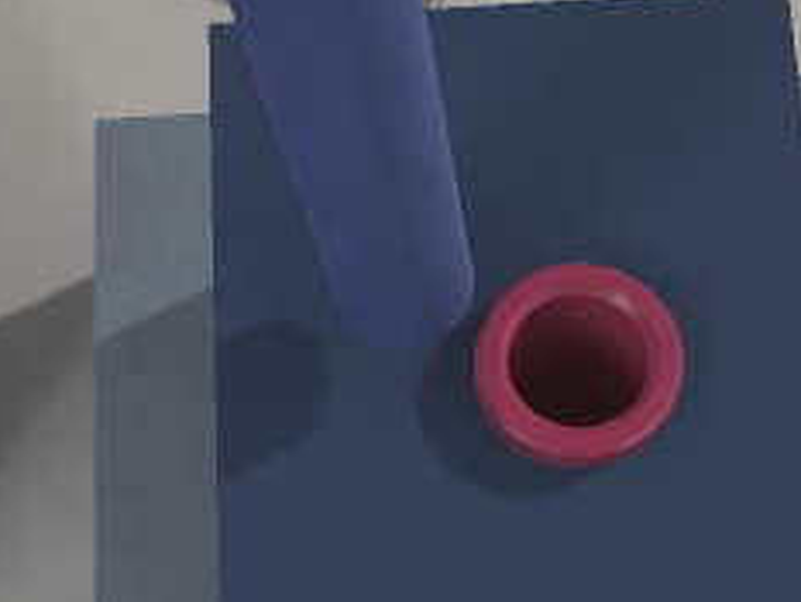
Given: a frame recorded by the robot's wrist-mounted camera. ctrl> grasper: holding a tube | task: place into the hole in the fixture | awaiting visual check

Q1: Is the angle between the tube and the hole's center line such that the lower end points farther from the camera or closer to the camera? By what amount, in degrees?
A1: Closer, 2.6°
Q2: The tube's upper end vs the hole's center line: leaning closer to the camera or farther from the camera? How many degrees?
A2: Farther, 2.6°
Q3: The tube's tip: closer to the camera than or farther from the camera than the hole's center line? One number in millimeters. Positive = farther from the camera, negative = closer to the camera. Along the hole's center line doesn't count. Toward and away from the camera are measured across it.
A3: 3
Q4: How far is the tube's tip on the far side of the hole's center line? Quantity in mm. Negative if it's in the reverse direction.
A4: 3
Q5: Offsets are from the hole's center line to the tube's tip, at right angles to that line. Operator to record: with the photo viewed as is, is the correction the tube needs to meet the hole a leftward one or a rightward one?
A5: Rightward
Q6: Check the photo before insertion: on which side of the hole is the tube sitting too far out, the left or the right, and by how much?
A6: The left, 12 mm
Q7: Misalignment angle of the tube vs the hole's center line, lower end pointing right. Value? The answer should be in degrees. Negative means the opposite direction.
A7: 6.8
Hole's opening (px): (578,357)
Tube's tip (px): (405,286)
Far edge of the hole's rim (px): (584,291)
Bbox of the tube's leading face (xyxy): [337, 225, 474, 349]
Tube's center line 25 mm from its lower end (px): (348,79)
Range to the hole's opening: 11.7 cm
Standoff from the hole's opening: 3 mm
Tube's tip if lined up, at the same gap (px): (582,342)
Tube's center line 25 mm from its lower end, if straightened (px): (400,100)
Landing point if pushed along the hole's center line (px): (405,302)
